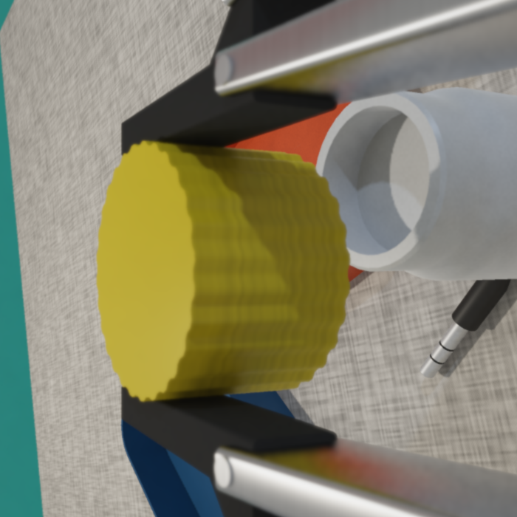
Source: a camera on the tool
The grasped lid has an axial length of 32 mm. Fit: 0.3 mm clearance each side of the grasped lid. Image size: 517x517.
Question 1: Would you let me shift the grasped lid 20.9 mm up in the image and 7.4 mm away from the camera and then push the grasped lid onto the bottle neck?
No. Swing the grasped lid's rear end 3.7 degrees toward the camera, pivoting on its leading end. Then make that move, and guide it straight on.
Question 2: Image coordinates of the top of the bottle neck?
(370, 181)
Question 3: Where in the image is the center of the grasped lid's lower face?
(274, 271)
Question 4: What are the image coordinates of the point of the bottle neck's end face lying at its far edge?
(314, 184)
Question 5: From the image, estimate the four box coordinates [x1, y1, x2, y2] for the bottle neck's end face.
[314, 92, 440, 267]
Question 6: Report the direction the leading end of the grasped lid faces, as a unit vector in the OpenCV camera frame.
[0.91, 0.00, 0.41]
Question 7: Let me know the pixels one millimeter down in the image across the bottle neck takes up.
4.1
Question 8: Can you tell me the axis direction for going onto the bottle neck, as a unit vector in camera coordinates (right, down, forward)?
[0.88, -0.01, 0.47]
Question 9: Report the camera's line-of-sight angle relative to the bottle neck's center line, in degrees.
46.4 degrees
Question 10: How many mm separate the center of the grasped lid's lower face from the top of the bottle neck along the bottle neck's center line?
33.4 mm
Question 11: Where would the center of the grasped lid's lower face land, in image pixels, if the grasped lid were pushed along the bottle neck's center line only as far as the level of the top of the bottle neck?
(389, 269)
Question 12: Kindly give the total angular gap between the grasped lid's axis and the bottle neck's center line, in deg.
3.8 degrees
